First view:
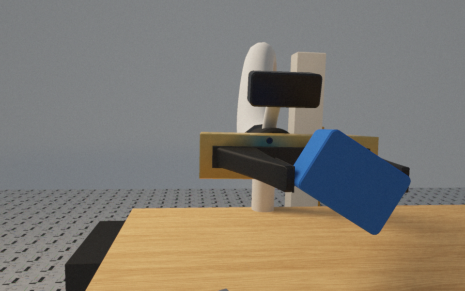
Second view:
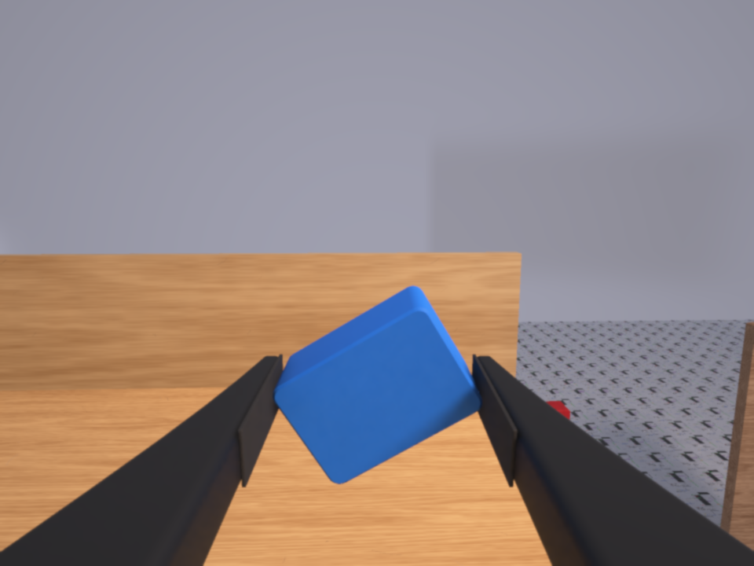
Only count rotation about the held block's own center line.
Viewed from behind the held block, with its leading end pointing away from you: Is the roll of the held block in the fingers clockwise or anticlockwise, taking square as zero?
Anticlockwise
